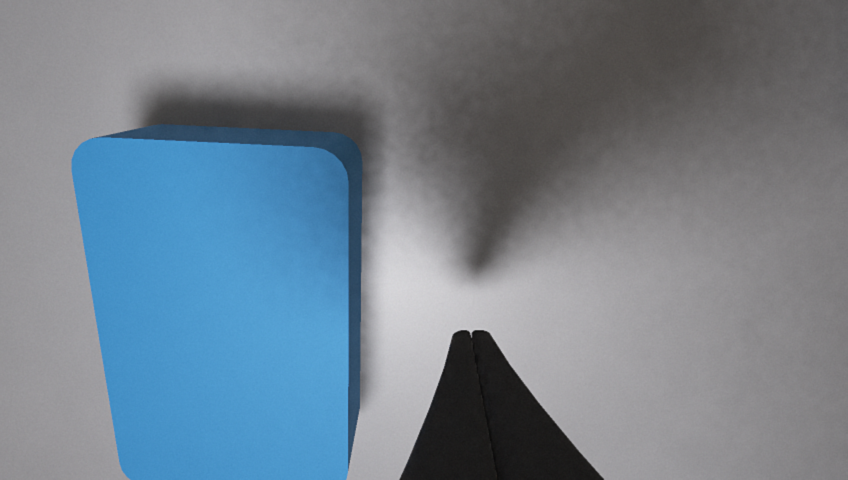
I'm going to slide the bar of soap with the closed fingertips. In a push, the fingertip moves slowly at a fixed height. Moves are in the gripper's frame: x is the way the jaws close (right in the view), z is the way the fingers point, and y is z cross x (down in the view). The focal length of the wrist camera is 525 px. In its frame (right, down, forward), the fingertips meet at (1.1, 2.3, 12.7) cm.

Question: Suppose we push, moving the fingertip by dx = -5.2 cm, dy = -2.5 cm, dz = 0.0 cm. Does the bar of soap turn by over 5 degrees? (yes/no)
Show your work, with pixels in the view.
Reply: The push goes from (470, 337) to (243, 245).
In the view, it goes mostly left.
The center of mass is at (242, 311). Projected to the push's height, it's at (230, 327).
The push's line passes above the center of mass.
Pushing left, above the center of mass, turns it counterclockwise.
Answer: yes
